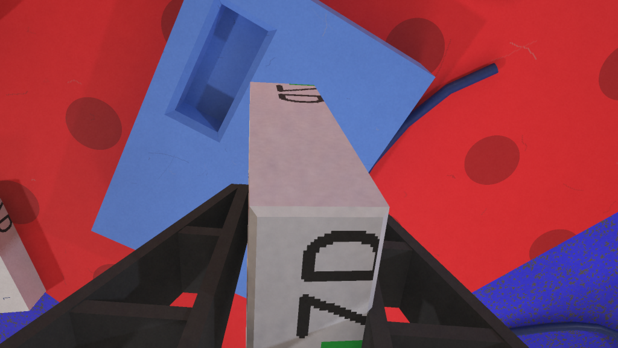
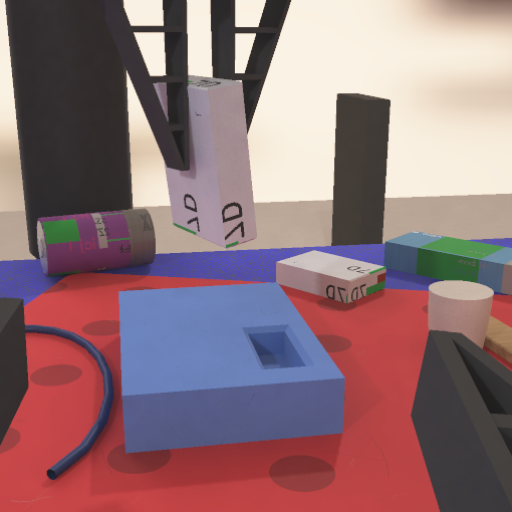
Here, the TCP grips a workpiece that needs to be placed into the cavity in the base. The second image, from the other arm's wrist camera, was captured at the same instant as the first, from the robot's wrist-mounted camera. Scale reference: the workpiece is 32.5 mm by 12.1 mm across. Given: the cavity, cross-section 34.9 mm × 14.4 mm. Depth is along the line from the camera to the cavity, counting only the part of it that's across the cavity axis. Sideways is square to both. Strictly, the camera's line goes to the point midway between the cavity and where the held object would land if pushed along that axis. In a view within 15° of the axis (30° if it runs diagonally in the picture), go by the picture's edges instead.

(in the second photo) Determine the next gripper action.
Swing the workpiece's rear end 5° right and 6° to the far side, pivoting on its tip. Roll it 25° clockwise, as seen from its rear end. Move the workpiece 0.0213 m right and 0.0069 m to the far side. Then slide it straight in.
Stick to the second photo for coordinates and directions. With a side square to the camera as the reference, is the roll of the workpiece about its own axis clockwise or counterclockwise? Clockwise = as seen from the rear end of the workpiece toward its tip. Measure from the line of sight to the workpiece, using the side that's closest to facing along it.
counterclockwise
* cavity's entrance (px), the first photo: (218,73)
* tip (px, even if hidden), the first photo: (278,161)
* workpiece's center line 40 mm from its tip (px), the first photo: (298,291)
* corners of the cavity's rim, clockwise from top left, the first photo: (220,4), (267,32), (216,134), (172,112)
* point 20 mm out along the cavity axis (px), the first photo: (201,91)
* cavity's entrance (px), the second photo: (276,345)
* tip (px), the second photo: (213,232)
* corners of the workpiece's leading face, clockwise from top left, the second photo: (176,226), (202,218), (254,239), (226,248)
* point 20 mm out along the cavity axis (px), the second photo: (276,292)
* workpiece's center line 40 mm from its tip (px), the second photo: (198,111)
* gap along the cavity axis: 0.0434 m
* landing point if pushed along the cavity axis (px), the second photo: (216,353)
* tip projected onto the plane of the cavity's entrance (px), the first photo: (290,101)
